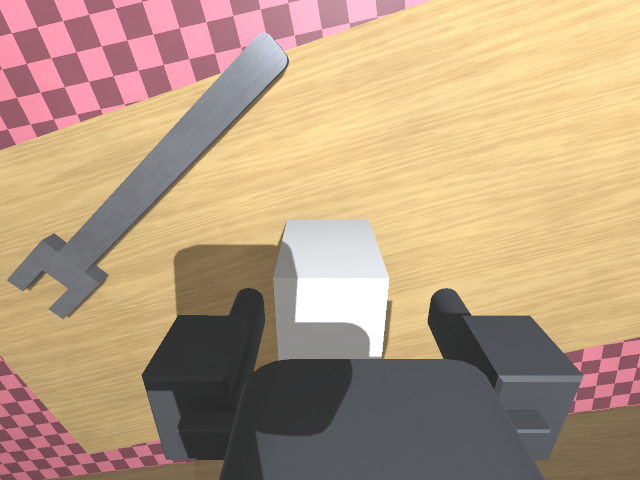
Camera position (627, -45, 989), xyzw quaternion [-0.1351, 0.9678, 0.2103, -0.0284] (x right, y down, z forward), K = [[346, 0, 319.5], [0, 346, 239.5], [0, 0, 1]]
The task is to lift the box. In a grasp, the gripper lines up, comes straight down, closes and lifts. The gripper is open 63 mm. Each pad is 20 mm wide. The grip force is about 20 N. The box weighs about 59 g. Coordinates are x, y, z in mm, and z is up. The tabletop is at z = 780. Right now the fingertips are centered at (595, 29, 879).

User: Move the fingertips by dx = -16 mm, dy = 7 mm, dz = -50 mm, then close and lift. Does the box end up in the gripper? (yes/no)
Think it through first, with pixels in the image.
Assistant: Open fingertips: (304, 270) and (423, 270)
Their height above the table: 49 mm
Way in: a finger hits the box at (290, 278).
Answer: no
